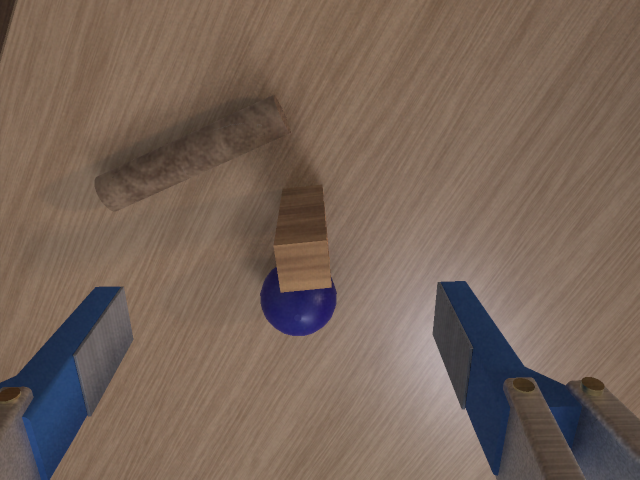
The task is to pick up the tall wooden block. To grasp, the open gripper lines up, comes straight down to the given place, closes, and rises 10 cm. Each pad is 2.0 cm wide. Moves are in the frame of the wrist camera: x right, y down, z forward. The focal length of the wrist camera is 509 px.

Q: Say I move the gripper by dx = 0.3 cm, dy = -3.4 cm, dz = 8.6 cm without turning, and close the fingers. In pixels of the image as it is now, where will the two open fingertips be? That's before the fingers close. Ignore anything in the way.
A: [201, 217] and [401, 215]

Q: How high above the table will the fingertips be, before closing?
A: 4.8 cm

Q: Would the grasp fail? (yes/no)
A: no
